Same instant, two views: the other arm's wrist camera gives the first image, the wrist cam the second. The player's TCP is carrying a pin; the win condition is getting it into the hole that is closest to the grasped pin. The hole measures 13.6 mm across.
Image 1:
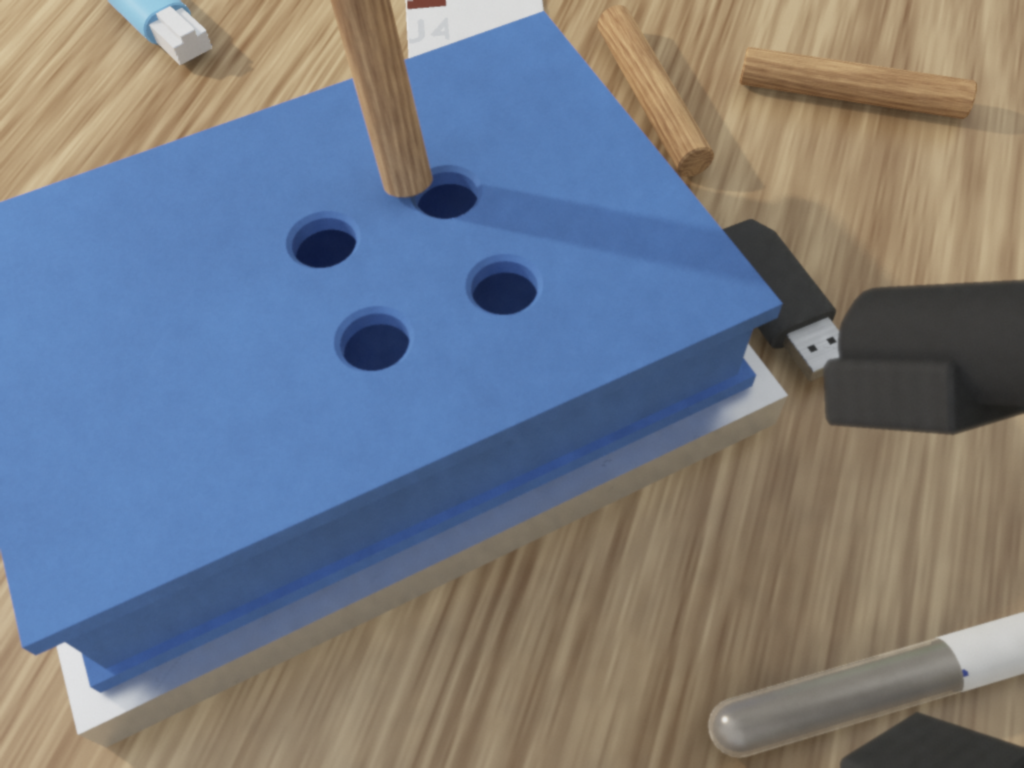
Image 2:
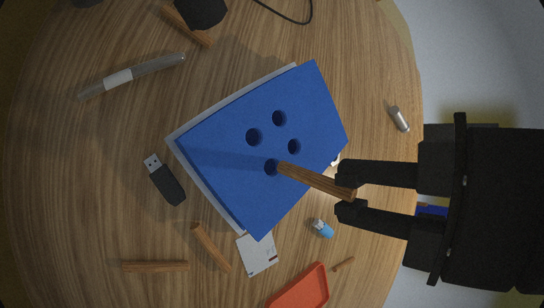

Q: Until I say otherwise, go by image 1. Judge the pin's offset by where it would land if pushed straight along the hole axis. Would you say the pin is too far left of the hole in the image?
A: Yes
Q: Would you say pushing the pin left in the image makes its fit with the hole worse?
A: Yes
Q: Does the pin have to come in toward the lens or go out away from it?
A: in
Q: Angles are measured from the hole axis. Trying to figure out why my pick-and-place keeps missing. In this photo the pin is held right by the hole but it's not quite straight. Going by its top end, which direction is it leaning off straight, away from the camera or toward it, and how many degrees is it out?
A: Away from the camera, 13°
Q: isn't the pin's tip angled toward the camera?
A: yes
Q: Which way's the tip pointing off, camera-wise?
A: Toward the camera.
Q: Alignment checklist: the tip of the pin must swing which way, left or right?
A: left
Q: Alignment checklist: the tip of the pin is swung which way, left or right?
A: right
